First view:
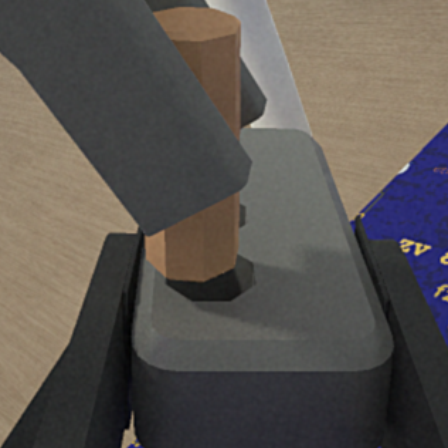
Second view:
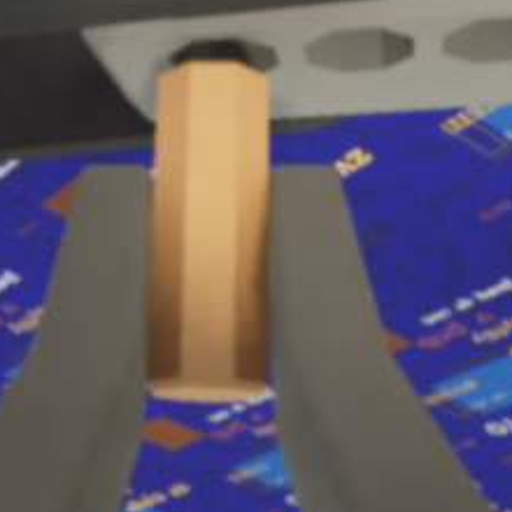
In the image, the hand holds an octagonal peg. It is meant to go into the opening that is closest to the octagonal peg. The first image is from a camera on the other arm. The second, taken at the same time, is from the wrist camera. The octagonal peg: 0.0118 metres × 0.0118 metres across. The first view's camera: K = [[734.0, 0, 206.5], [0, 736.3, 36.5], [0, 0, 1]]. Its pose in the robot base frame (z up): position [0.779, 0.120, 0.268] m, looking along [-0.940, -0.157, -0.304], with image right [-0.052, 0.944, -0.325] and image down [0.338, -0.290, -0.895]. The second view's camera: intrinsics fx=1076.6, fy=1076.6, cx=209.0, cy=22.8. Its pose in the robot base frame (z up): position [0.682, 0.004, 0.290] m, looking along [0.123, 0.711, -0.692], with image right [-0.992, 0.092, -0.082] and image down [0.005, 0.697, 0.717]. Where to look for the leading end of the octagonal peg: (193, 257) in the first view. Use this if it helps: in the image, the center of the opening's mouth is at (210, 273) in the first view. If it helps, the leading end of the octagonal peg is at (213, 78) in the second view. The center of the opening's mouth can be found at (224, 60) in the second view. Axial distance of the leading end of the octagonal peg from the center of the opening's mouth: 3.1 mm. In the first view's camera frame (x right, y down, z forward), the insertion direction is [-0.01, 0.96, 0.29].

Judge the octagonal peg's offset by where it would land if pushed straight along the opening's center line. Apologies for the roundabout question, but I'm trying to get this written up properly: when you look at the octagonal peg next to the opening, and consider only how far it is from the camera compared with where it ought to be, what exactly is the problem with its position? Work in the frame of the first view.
It's too close to the camera
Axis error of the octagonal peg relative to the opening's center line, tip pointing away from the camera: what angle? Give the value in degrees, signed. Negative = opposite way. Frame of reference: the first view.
1
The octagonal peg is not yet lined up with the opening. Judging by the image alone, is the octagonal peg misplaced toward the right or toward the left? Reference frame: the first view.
Toward the left
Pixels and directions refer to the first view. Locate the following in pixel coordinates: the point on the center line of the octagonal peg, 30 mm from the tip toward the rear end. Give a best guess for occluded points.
(190, 46)
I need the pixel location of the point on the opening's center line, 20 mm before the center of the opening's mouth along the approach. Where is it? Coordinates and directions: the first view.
(212, 139)
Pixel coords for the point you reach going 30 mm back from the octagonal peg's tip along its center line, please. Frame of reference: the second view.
(207, 358)
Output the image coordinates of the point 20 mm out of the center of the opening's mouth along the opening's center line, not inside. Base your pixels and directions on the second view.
(225, 234)
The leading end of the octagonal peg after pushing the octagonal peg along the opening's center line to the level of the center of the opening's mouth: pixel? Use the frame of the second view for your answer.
(213, 53)
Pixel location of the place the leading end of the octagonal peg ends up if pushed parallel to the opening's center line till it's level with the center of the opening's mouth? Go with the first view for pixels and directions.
(193, 276)
